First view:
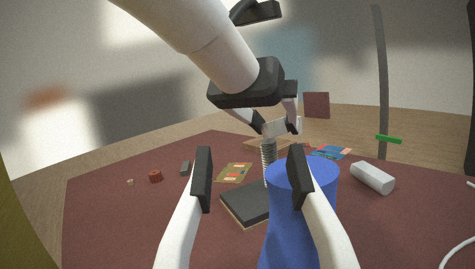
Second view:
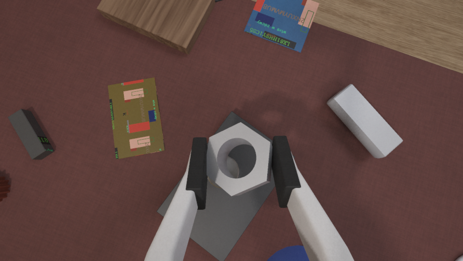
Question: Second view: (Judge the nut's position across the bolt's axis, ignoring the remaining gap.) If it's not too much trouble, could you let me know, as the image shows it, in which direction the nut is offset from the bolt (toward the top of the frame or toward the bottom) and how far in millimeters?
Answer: Toward the top of the frame, 7 mm
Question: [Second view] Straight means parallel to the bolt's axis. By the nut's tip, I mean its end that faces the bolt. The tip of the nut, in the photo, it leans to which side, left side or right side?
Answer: right
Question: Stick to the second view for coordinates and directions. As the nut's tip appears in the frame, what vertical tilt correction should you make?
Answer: Tip tilted up
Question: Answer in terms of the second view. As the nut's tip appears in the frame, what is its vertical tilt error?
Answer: Tip tilted down
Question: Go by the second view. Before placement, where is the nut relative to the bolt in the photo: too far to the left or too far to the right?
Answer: It's too far to the right.
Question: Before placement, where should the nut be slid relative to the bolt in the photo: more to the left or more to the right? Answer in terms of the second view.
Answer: It should be slid more to the left.
